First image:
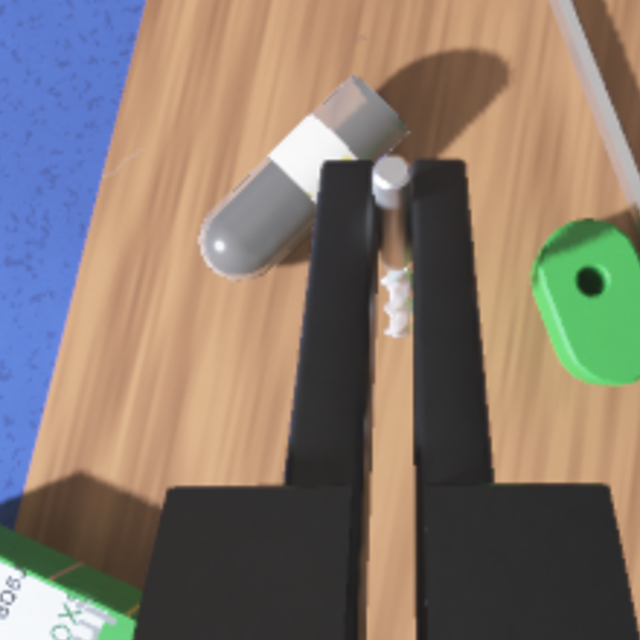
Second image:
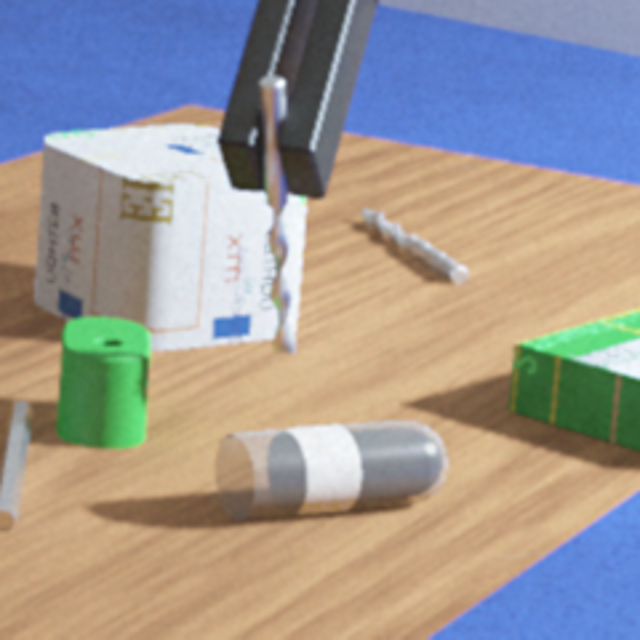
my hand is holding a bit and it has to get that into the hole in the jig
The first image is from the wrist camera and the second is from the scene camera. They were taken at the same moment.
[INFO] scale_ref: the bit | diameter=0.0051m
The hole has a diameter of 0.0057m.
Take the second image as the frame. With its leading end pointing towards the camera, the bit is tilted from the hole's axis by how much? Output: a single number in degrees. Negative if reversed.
-15

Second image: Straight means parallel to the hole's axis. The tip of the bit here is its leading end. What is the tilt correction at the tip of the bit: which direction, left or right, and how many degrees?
Left, 6°

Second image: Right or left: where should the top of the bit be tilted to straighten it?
right

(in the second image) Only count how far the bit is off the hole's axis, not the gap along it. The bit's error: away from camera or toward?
Toward the camera.

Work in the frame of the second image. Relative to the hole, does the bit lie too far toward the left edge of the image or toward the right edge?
It lies too far toward the right edge.

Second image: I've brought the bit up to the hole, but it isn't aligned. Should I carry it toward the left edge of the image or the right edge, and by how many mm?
The left edge, 38.3 mm
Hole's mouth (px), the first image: (592, 280)
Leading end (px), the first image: (398, 331)
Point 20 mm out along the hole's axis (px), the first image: (608, 269)
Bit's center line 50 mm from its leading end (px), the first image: (394, 220)
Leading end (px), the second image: (283, 350)
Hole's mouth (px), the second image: (108, 342)
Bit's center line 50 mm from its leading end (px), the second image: (274, 147)
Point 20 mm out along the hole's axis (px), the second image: (114, 254)
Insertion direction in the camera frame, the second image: [-0.05, 0.98, 0.18]
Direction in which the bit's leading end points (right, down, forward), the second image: [0.09, 0.91, 0.40]
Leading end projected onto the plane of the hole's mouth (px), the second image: (283, 358)
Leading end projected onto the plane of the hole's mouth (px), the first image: (399, 332)

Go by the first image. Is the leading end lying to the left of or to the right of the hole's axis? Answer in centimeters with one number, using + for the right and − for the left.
-3.71

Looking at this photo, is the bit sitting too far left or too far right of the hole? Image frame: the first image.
It's sitting too far left.
